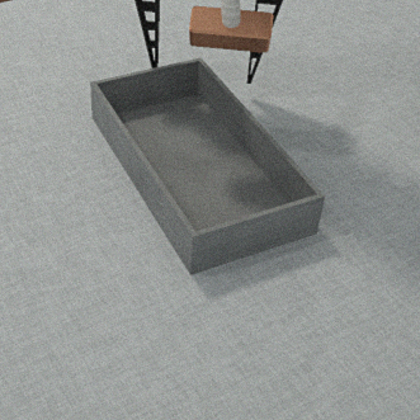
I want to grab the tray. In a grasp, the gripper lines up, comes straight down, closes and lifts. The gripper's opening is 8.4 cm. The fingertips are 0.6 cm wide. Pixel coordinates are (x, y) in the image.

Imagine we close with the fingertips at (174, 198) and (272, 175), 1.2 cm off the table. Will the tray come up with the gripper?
No
